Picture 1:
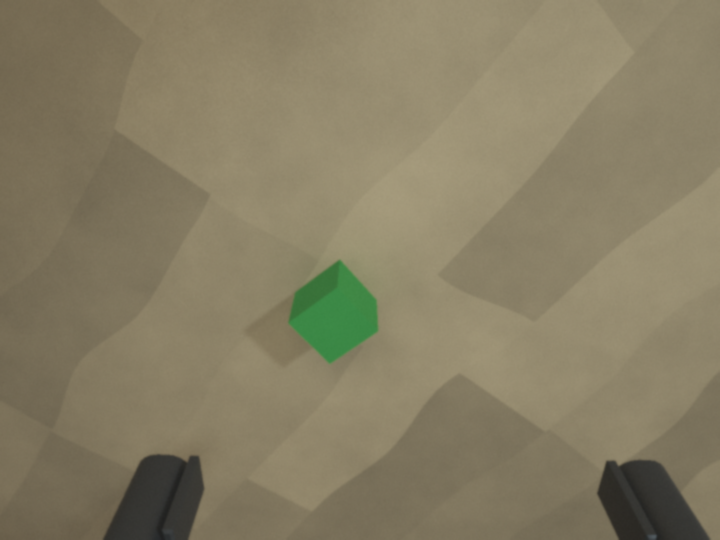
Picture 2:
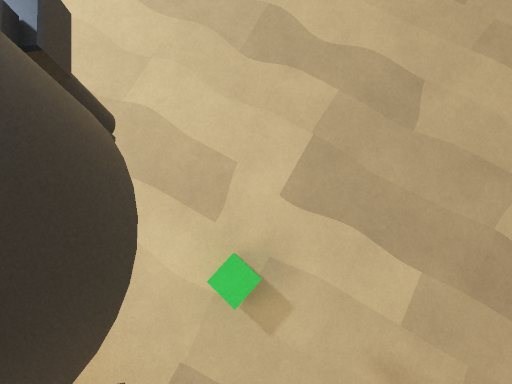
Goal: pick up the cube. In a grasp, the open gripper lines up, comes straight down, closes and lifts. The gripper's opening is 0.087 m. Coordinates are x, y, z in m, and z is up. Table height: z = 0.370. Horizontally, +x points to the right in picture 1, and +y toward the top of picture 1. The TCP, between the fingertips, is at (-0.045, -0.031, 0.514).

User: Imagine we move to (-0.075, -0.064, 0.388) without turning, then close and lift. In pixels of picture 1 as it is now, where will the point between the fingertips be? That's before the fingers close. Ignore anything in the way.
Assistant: (314, 310)

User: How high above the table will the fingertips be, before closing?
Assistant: 0.018 m

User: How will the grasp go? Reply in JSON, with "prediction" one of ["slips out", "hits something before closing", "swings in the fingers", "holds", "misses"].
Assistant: {"prediction": "holds"}

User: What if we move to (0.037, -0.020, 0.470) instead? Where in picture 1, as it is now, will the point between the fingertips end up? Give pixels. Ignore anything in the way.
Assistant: (686, 322)

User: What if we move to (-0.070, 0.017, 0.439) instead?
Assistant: (307, 162)

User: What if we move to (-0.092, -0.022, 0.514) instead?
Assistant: (180, 438)

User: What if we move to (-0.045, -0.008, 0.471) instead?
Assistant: (394, 286)

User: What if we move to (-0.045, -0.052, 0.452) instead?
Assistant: (387, 376)

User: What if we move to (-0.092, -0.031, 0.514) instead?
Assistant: (185, 473)

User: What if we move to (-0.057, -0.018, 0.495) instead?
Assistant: (346, 372)
